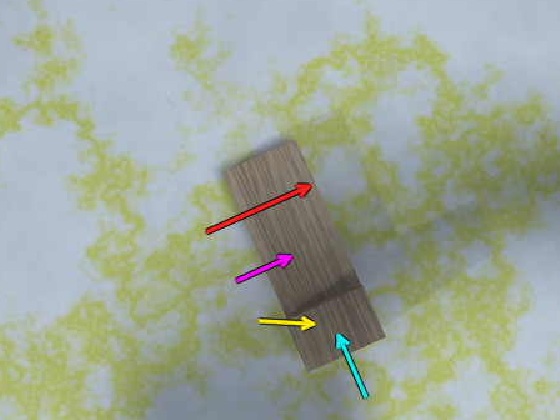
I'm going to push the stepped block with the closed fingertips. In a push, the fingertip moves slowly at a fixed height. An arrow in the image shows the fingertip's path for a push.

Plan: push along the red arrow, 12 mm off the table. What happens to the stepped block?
It slides, and turns clockwise by about 35° (seen from above).
